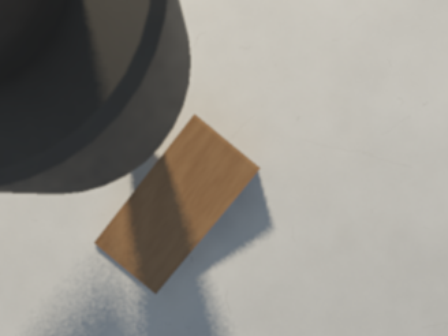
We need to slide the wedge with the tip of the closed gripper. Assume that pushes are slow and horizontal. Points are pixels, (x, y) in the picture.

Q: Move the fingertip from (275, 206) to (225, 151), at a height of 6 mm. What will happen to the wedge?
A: It slides, and turns counterclockwise by about 25° (seen from above).
